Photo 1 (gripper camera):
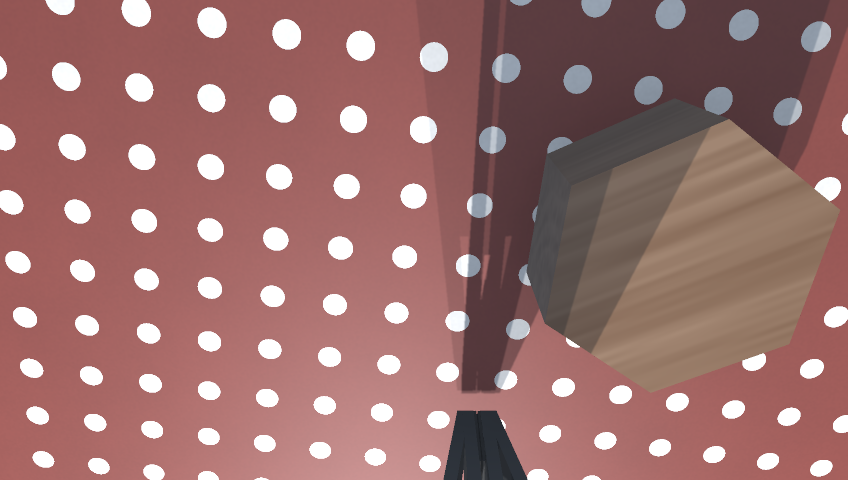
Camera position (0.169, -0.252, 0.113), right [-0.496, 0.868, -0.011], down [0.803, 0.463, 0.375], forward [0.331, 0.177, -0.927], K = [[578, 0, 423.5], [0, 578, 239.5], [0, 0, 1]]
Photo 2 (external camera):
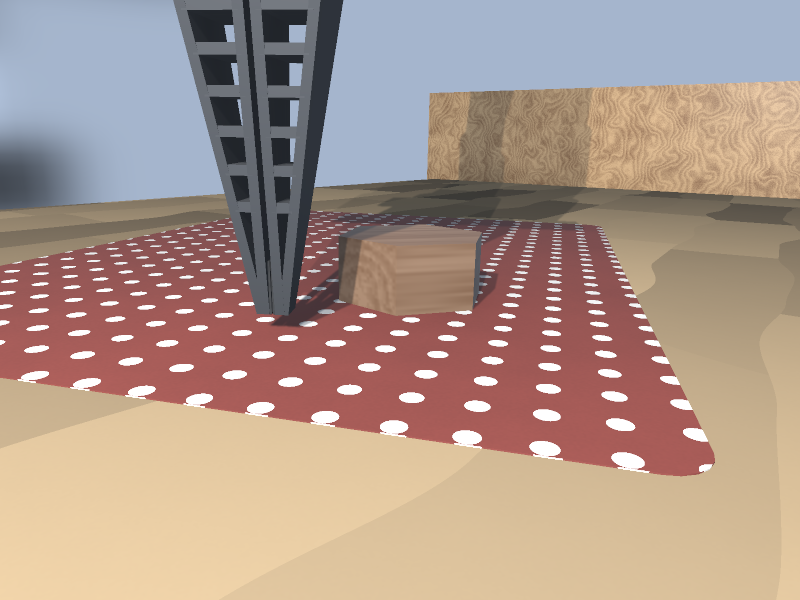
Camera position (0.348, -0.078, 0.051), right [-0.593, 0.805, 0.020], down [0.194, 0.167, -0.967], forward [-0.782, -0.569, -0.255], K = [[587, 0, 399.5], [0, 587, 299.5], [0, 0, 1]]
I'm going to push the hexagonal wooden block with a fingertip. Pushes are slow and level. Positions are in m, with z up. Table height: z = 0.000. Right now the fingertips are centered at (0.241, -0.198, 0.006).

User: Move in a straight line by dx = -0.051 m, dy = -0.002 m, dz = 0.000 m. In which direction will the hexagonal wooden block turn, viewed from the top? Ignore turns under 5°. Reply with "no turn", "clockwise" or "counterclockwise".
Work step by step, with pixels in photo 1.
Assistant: The push goes from (476, 422) to (601, 241).
In photo 1, it goes mostly up.
The center of mass is at (662, 245). Projected to the push's height, it's at (652, 235).
The push's line passes left of the center of mass.
Pushing up, left of the center of mass, turns it clockwise.
Answer: clockwise
